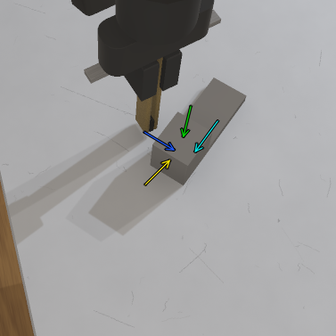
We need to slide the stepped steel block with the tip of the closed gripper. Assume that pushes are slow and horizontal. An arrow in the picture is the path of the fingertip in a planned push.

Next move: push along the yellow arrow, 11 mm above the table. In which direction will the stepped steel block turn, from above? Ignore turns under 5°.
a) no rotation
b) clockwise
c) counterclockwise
a
